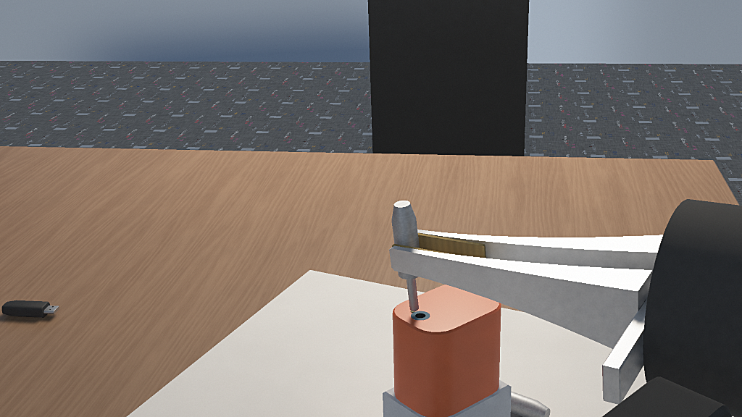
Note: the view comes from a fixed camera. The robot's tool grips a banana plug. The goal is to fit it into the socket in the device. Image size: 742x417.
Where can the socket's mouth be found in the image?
[420, 315]
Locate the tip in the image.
[414, 309]
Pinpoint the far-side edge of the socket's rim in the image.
[420, 313]
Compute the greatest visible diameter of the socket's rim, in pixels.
10 px
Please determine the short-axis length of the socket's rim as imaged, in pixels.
5 px
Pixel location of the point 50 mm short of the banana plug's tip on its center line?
[402, 205]
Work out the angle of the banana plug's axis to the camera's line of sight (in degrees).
59°
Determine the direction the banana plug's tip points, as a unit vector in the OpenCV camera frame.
[0.12, 0.91, 0.40]
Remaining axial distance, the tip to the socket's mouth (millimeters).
2 mm
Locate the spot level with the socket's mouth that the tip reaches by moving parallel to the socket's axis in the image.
[414, 314]
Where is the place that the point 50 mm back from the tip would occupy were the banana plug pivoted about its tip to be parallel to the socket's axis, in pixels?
[412, 203]
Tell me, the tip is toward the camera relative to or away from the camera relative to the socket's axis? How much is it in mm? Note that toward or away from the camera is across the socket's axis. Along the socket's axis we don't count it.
away, 1 mm
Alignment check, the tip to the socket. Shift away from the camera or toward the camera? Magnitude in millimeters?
toward, 1 mm
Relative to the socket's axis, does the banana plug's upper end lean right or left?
left
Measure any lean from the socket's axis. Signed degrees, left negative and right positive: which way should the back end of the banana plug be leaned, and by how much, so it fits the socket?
+5°
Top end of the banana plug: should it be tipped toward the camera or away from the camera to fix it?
away
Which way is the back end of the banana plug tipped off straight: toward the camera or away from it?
The back end is tipped toward the camera.
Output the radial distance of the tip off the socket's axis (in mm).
3 mm
